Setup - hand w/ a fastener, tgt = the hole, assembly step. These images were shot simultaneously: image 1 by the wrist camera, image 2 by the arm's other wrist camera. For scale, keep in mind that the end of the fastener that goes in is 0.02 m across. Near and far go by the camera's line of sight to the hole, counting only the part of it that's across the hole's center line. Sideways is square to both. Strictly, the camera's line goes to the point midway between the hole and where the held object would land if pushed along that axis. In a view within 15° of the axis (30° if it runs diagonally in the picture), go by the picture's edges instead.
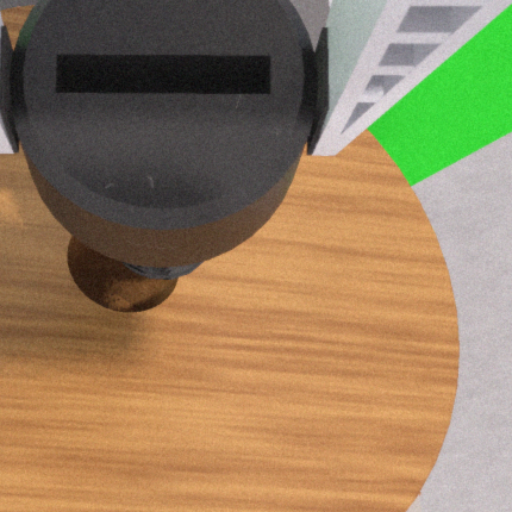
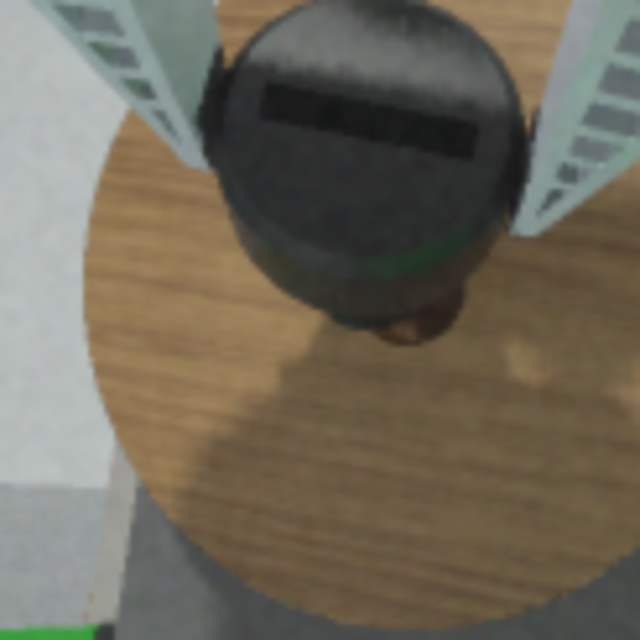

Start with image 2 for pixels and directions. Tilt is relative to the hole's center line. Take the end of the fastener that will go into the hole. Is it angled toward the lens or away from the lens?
Away from the lens
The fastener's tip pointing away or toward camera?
away
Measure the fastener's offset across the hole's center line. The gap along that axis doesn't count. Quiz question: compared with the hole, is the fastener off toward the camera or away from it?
Away from it
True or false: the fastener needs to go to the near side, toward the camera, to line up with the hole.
True
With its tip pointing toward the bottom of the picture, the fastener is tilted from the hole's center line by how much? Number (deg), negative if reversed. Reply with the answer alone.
16.3
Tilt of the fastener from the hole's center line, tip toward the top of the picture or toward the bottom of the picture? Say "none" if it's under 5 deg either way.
Down
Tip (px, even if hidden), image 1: [161, 227]
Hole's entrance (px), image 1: [123, 261]
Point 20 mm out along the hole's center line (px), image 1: [148, 203]
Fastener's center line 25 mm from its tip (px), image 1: [162, 179]
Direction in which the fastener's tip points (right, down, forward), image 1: [0.02, 0.18, 0.98]
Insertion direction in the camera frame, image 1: [-0.22, 0.41, 0.89]
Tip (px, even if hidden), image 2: [366, 276]
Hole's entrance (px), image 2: [407, 286]
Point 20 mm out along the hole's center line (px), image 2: [377, 275]
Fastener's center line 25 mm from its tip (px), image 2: [367, 226]
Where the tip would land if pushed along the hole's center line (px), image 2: [386, 283]
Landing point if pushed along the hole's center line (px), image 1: [144, 263]
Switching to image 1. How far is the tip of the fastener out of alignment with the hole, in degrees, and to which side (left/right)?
7.3 degrees, right
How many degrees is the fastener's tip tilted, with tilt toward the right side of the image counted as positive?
7.3°
